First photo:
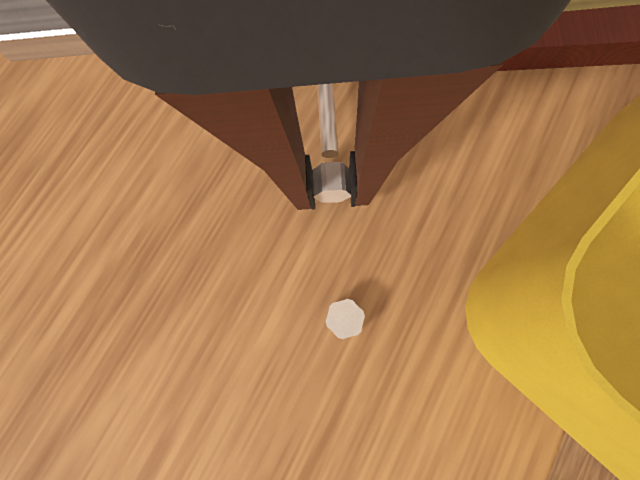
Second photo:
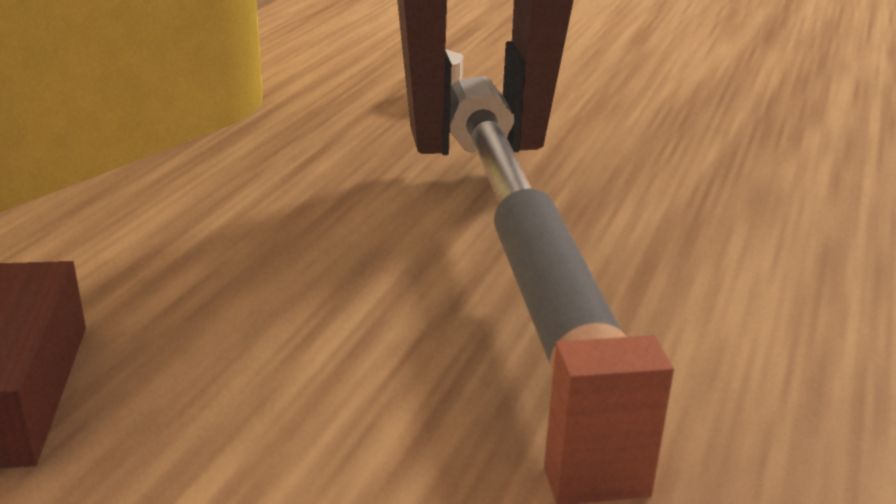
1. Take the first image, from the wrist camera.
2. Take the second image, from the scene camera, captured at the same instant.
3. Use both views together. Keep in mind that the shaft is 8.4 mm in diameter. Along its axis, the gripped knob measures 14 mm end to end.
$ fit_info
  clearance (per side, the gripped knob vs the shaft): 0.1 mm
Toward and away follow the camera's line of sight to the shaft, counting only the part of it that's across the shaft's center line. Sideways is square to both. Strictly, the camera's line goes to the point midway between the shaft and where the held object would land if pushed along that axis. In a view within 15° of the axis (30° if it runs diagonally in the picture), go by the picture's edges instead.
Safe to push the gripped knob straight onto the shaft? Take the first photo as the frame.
Yes. It's lined up and straight, so push it straight on.
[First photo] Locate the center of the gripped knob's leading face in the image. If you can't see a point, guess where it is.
(330, 169)
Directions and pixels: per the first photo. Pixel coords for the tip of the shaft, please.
(329, 154)
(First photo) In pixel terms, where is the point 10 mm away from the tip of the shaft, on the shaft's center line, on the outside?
(331, 173)
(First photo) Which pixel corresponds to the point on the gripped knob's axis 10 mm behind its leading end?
(332, 188)
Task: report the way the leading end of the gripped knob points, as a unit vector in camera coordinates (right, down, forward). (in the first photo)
[-0.05, -0.97, 0.23]
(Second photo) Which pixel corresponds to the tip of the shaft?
(487, 136)
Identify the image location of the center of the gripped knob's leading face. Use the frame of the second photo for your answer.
(482, 124)
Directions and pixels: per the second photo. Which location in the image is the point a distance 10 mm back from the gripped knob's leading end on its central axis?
(475, 110)
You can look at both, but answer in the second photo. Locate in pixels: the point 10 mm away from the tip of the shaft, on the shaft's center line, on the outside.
(480, 121)
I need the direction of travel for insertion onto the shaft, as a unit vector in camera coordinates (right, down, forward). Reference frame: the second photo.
[0.15, 0.50, -0.86]
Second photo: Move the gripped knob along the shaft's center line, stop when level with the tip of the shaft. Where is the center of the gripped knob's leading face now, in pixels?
(487, 136)
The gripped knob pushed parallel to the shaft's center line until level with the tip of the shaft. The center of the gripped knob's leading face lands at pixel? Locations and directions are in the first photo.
(329, 154)
